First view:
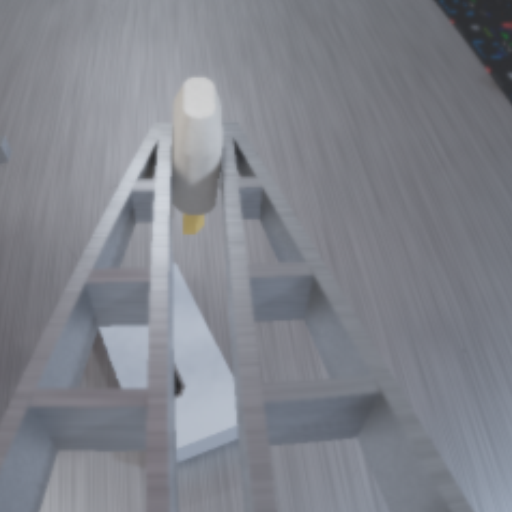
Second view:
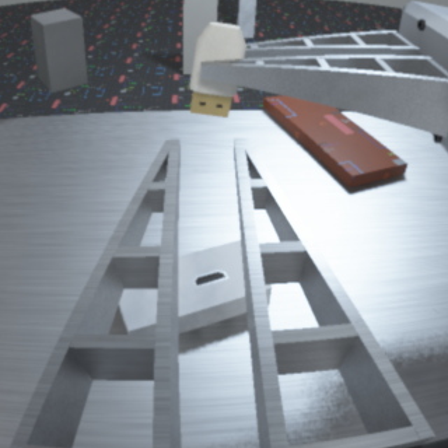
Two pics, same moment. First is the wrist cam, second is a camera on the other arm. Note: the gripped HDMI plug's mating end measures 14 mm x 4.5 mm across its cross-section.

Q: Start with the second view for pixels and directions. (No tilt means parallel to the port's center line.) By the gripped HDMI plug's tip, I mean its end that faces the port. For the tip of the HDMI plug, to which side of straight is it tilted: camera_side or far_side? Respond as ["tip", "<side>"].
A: ["tip", "camera_side"]
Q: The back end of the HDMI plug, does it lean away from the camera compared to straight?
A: Yes
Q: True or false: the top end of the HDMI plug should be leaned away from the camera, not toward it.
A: False
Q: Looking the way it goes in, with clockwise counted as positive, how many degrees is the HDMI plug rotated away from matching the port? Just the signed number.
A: +20.6
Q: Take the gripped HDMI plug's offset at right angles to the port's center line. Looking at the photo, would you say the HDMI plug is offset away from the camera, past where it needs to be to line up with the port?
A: Yes
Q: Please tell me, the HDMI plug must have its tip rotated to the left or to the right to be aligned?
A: To the right.
